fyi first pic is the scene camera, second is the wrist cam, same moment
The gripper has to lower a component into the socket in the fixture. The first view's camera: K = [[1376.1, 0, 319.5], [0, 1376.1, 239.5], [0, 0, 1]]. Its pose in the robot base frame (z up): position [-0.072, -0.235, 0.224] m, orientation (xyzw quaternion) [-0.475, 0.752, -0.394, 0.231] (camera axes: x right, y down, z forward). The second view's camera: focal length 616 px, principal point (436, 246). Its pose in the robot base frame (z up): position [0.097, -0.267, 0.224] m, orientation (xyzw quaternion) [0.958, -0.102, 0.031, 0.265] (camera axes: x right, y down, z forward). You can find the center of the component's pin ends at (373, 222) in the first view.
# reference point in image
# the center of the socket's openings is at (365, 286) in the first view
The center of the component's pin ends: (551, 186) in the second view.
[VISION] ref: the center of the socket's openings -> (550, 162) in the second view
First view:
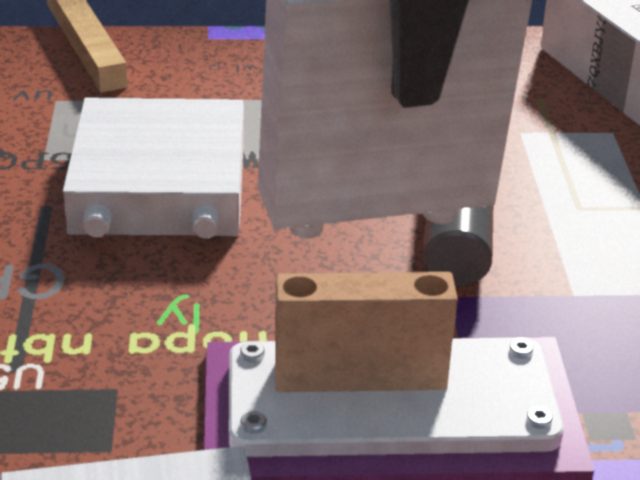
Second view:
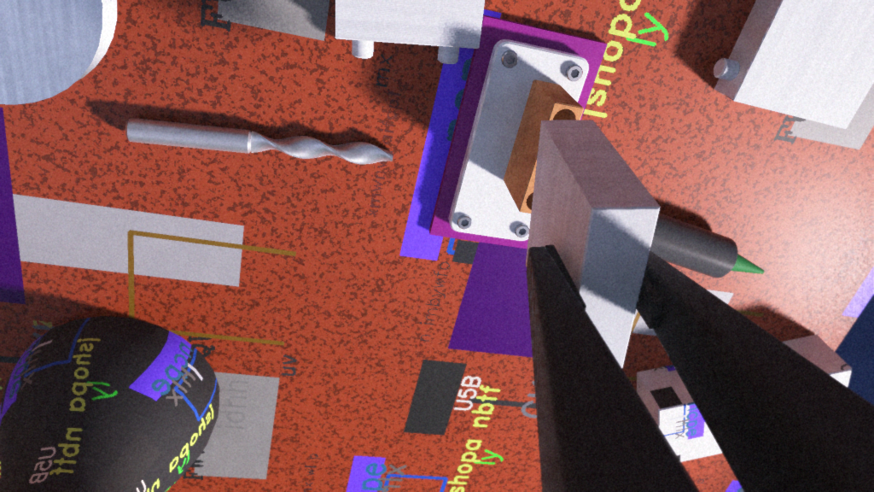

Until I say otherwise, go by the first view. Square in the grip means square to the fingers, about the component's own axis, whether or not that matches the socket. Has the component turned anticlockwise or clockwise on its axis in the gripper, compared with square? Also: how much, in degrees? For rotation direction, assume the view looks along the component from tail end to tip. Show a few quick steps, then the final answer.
Across its tip, its midline runs from (289, 231) to (454, 213)
Square in the fingers, that would run from (289, 231) to (454, 213)
So it's rolled about 0°
=> 0 degrees
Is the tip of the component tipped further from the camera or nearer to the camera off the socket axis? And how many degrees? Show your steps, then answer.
If it were straight, the component would be seen about 55° from end-on
It's seen about 53° from end-on
Its tail end leans 55 - 53 = 2° nearer to the camera, so its tip points further from the camera
=> 2 degrees further
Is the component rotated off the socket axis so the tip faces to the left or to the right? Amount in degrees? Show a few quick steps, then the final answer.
Tip at (373, 222)
30 mm back along its center line: (387, 103)
If it were straight, that would be at (380, 99)
The difference has a component of 6.5 px to the right
At about 5.02 px/mm, that's 6.5 / 5.02 = 1.3 mm
Its tail end leans asin(1.3 / 30) = 2° that way, so its tip points to the left
=> 2 degrees left
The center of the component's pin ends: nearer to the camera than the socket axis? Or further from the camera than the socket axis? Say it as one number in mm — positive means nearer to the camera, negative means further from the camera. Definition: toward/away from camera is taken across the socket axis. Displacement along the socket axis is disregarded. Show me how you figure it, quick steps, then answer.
The first view: tip at (373, 222), socket at (365, 286)
The second view: tip at (551, 186), socket at (550, 162)
Let g be the gap along the axis, d the offset away from the first view's camera, and s the offset to the right in the first view
s ≈ 0.9 mm
In the first view it looks 13.5 mm out along the axis: 0.79 g + 0.61 d = 13.5
In the second view it looks -3.8 mm across the axis (right is positive): 0.56 d - 0.83 s = -3.8
Solving: g = 21.3 mm, d = -5.5 mm
=> 5.5
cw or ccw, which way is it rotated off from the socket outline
ccw
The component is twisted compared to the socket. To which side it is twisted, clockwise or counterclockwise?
Counterclockwise
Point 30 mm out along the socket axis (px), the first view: (372, 173)
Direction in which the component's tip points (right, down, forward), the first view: [-0.07, 0.78, 0.62]
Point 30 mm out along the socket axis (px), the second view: (577, 201)
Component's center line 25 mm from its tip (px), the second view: (571, 227)
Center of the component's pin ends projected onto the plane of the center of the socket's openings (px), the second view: (534, 160)
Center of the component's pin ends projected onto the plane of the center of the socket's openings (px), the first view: (368, 301)
